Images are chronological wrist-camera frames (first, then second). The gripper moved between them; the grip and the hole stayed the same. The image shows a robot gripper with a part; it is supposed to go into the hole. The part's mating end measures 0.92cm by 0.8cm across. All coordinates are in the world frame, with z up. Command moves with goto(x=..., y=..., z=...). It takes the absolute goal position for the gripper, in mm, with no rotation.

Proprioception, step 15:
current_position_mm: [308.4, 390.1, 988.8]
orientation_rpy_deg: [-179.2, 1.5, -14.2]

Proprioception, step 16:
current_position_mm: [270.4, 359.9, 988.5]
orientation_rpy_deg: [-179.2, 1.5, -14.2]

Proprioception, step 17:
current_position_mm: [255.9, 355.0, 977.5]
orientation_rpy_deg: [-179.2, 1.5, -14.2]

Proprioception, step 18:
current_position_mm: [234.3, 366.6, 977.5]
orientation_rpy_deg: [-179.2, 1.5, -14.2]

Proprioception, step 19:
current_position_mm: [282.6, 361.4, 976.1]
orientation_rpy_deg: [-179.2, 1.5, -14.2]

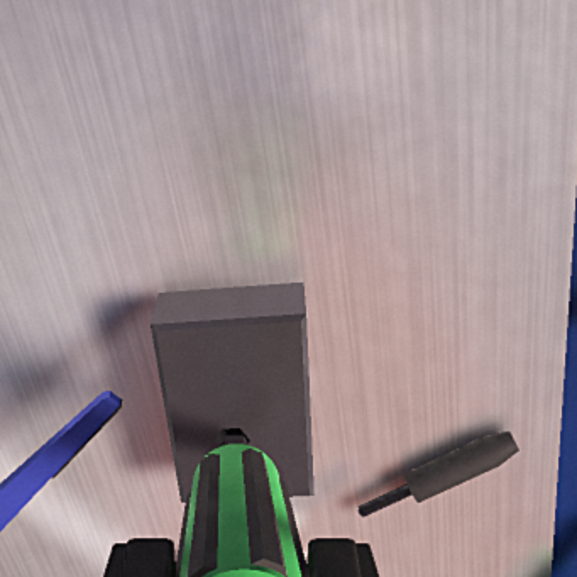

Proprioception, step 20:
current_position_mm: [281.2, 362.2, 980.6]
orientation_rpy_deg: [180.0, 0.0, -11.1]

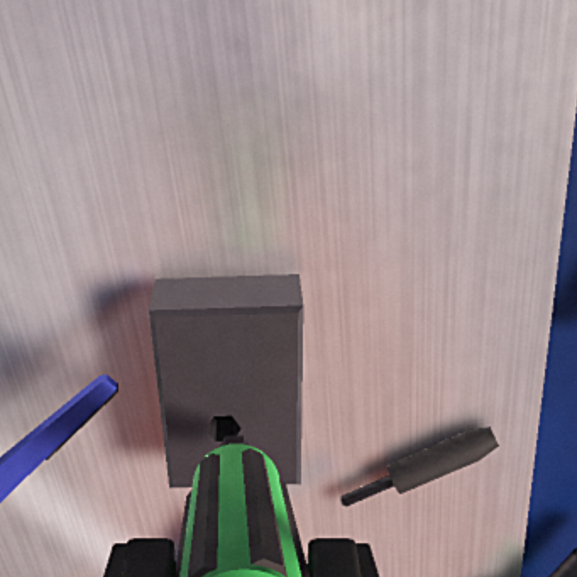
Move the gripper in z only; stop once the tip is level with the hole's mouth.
goto(x=281.2, y=362.2, z=970.4)

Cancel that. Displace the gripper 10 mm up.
goto(x=281.2, y=362.2, z=990.6)

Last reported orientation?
[180.0, 0.0, -11.1]
